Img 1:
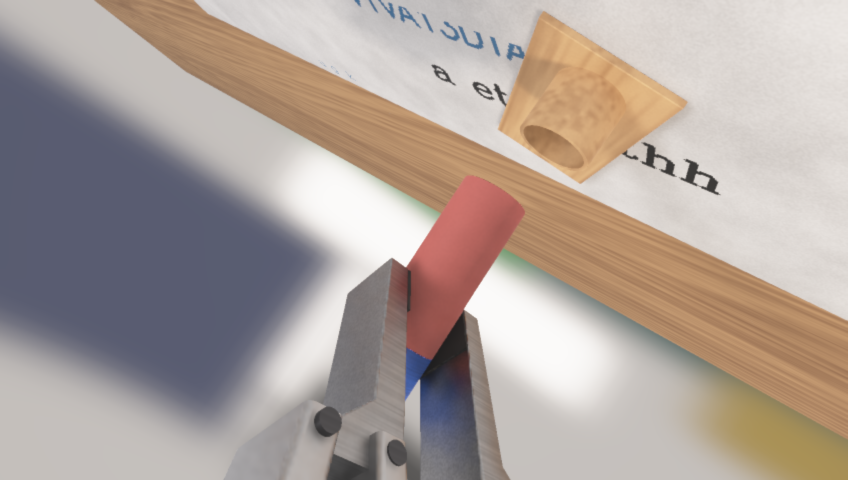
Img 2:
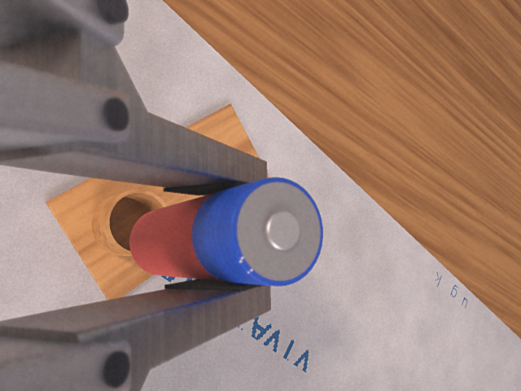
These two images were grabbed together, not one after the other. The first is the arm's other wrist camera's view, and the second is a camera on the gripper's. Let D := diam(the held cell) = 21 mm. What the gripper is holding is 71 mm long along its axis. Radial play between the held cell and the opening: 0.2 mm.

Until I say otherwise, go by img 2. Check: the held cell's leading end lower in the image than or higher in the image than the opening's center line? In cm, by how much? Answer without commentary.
lower, 0.73 cm
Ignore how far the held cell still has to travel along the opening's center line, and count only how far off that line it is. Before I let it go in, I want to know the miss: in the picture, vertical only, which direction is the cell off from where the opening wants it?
Down
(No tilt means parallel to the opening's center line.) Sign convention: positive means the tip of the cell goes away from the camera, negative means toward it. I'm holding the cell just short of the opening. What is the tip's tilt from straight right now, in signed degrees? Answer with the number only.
2
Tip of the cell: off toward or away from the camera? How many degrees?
Away, 2°
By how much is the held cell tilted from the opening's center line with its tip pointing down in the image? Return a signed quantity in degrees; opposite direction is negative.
1
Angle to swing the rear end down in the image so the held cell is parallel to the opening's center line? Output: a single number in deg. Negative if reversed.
1
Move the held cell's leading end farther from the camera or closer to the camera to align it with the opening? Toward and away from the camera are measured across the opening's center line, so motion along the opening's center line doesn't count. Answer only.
farther
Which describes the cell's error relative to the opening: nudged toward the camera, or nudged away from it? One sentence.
It's nudged toward the camera.
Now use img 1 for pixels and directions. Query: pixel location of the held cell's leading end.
(495, 194)
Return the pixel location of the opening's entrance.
(552, 147)
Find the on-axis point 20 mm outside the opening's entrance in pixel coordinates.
(516, 199)
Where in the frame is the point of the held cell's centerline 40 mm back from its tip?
(422, 307)
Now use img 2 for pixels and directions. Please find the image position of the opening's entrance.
(139, 222)
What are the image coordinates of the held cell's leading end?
(162, 242)
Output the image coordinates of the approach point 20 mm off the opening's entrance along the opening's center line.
(158, 219)
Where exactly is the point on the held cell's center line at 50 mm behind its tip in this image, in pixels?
(233, 235)
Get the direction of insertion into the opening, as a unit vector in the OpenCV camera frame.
[-0.53, 0.10, 0.84]
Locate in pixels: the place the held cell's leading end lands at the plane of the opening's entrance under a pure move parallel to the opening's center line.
(138, 242)
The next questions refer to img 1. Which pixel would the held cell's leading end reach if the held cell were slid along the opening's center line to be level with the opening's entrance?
(538, 132)
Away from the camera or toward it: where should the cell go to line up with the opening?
Away from it
